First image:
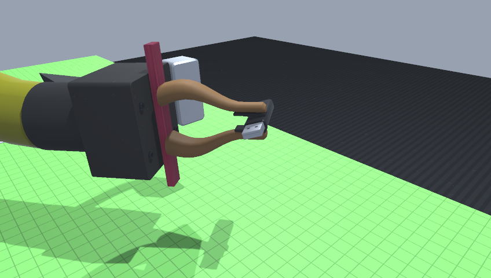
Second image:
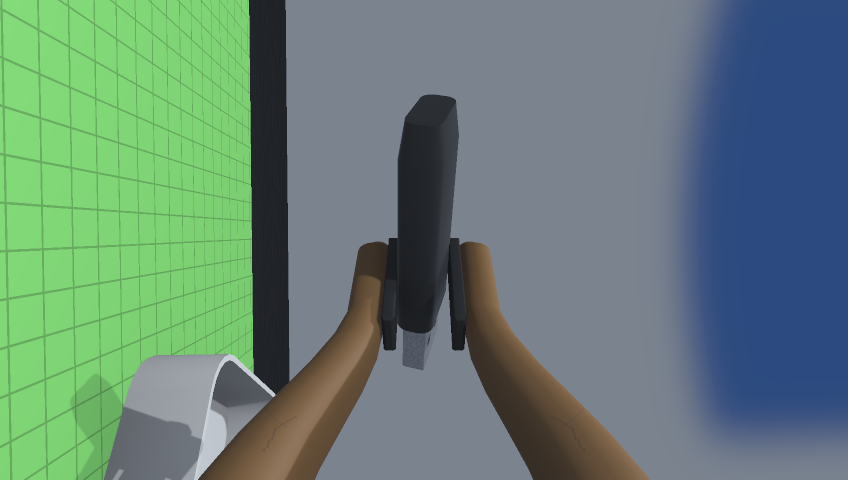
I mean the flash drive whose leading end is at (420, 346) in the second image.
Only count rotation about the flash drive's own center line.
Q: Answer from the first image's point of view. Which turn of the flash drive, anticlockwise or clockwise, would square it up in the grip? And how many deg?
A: 15° clockwise

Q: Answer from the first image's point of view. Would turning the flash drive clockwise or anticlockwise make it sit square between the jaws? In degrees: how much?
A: 15° clockwise

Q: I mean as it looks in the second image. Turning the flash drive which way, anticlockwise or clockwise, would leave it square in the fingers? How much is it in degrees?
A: 15° anticlockwise

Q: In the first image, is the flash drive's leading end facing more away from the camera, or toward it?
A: Toward
